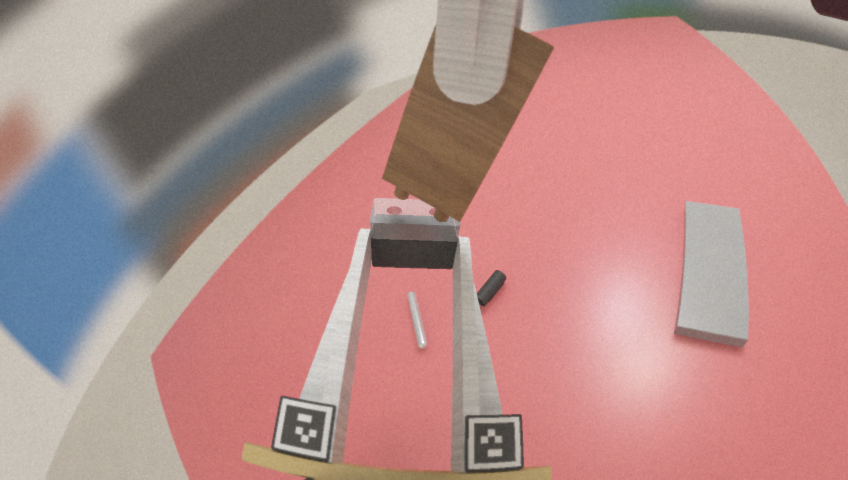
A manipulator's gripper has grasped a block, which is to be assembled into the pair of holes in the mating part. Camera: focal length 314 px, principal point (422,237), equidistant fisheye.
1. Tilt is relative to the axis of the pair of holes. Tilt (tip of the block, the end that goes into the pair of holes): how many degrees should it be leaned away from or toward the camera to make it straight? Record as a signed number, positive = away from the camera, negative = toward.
-5°
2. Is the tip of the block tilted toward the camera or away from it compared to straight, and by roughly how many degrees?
Away from the camera, 5°
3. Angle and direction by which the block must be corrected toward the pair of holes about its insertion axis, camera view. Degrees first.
24° counterclockwise
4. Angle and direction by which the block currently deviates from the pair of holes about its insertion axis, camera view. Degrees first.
24° clockwise
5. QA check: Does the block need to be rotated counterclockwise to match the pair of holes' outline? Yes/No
Yes
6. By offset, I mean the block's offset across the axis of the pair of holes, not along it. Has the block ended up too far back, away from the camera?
No
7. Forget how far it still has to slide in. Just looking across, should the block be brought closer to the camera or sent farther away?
farther away
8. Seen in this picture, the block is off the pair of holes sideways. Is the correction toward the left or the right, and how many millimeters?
Toward the left, 1.7 mm
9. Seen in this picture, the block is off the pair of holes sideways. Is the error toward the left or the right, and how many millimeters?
Toward the right, 1.7 mm
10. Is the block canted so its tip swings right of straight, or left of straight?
Left
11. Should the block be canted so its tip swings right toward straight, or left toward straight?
Right
